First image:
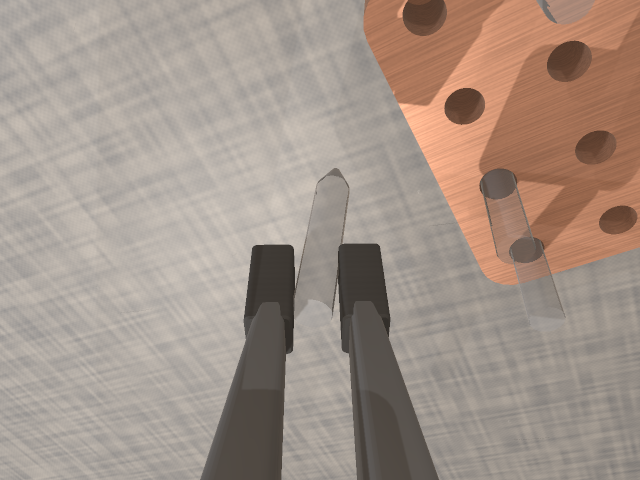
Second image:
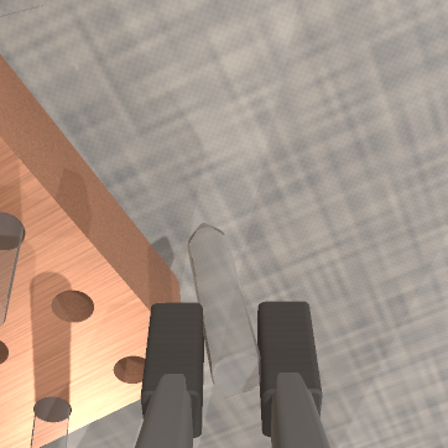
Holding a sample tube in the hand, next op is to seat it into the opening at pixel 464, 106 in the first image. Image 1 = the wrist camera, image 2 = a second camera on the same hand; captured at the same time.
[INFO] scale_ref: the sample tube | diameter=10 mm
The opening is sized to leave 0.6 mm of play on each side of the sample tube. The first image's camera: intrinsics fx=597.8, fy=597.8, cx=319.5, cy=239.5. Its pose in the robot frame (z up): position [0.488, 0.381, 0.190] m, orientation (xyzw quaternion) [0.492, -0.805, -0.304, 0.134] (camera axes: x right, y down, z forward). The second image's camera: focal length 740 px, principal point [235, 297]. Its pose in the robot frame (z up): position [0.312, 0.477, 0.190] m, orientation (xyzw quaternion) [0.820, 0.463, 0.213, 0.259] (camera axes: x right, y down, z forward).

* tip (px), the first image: [335, 171]
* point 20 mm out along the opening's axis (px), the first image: [472, 142]
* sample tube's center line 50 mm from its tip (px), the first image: [315, 291]
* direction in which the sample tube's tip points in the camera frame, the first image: [0.12, -0.67, 0.73]
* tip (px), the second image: [203, 227]
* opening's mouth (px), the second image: [72, 306]
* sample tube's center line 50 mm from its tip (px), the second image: [232, 350]
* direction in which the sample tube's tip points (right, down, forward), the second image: [-0.15, -0.56, 0.81]
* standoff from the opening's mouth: 0.3 mm
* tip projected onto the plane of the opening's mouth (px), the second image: [203, 226]
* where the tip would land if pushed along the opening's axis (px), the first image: [335, 170]
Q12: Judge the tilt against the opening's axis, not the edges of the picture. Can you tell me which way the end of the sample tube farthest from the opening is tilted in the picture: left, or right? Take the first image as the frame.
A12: Left
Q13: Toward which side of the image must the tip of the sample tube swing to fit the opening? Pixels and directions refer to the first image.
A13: Left
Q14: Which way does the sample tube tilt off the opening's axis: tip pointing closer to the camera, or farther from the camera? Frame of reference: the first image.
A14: closer
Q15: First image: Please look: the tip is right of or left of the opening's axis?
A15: left
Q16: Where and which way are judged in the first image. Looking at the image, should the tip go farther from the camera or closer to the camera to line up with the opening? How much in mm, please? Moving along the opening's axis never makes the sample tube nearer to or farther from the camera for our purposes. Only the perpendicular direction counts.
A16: closer, 18.7 mm
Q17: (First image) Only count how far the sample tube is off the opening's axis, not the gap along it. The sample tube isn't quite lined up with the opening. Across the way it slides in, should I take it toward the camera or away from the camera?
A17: toward
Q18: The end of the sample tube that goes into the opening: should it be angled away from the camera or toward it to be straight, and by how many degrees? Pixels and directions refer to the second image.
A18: Toward the camera, 4°
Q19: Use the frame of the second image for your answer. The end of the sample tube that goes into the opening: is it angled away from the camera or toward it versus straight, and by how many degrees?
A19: Away from the camera, 4°
